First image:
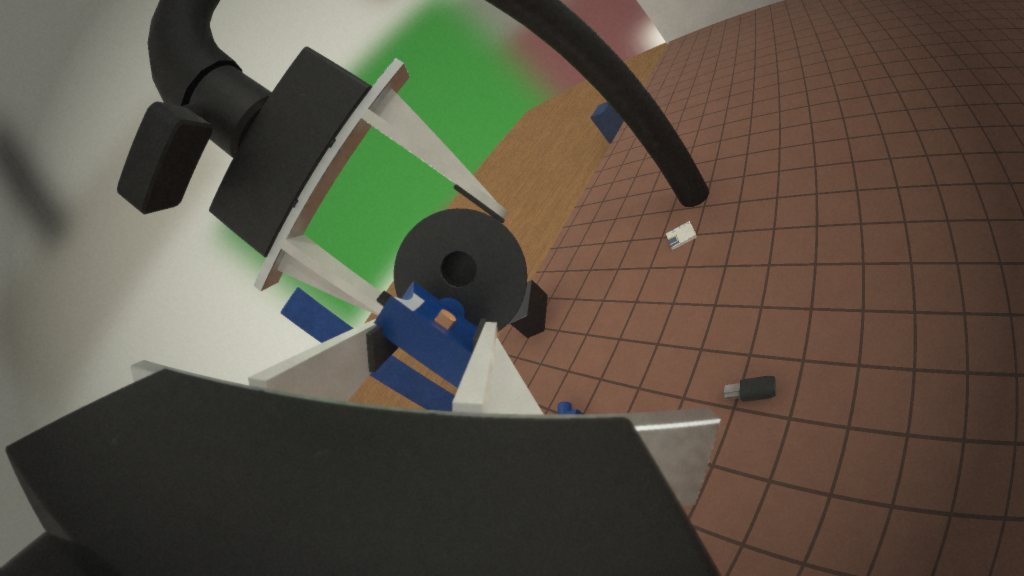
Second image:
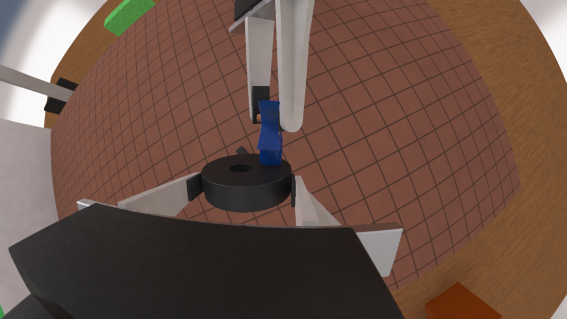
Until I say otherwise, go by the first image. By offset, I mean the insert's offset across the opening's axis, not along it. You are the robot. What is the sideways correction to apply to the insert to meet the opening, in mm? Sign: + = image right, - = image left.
+4.9 mm
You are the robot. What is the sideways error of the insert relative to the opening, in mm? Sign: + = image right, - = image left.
-4.9 mm
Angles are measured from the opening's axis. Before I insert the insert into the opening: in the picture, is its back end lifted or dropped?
Dropped
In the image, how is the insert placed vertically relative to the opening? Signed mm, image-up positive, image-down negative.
-21.0 mm
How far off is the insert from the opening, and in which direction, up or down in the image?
21.0 mm down
